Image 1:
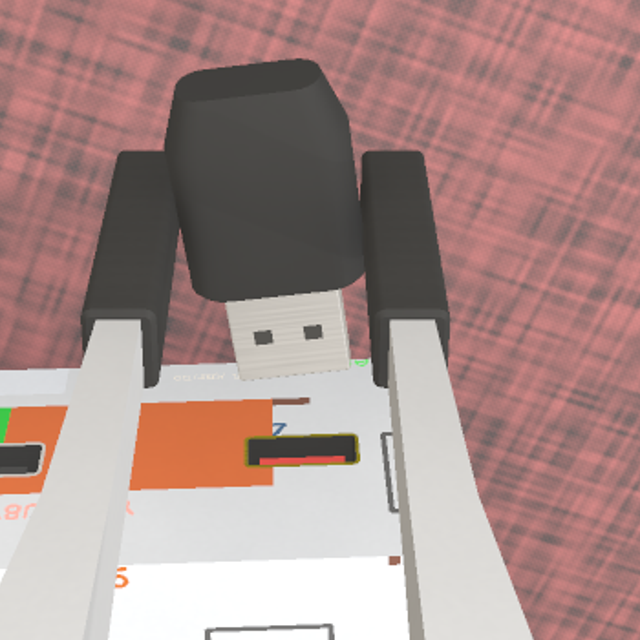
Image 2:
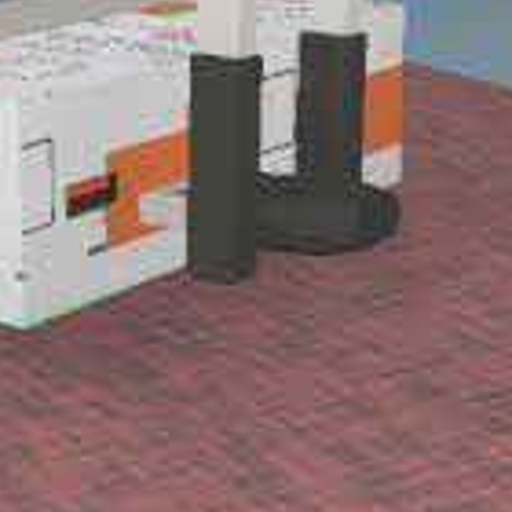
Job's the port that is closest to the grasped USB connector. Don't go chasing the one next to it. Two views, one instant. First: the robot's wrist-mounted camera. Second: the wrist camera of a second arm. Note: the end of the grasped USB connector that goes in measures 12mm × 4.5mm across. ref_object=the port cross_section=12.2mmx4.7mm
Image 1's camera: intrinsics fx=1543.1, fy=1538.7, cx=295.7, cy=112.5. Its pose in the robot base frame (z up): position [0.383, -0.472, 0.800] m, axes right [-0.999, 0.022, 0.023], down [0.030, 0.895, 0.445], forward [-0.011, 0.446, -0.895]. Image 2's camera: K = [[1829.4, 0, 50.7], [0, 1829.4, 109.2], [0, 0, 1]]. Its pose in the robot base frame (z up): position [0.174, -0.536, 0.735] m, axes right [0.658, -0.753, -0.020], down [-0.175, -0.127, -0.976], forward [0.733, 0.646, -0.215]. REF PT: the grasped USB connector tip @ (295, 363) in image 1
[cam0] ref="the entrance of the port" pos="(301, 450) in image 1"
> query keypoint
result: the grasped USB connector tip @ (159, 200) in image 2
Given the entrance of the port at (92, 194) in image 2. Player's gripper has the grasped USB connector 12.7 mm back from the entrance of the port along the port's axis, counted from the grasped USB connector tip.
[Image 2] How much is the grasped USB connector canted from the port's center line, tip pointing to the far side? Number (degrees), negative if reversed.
-5.0

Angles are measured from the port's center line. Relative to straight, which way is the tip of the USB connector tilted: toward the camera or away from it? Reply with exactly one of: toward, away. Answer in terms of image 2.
toward

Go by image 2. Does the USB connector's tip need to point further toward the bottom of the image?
No

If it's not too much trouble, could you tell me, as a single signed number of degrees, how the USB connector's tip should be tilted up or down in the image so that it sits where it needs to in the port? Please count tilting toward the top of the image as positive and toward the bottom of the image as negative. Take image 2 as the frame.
+5.1°

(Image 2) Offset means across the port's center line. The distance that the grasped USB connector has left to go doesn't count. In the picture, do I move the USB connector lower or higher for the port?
Move it lower in the picture.

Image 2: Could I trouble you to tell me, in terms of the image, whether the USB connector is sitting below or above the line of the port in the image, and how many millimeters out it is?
Above, 1.1 mm
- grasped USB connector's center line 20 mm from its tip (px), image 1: (269, 210)
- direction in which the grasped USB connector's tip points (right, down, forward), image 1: [0.13, 0.86, 0.49]
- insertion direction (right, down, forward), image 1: [0.02, 0.89, 0.45]
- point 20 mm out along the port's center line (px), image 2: (197, 216)
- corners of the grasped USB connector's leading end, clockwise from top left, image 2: (137, 193), (179, 178), (181, 207), (138, 223)
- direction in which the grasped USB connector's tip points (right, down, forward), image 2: [-0.82, -0.05, 0.57]
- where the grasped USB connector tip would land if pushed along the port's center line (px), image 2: (94, 187)
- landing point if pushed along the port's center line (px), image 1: (297, 456)
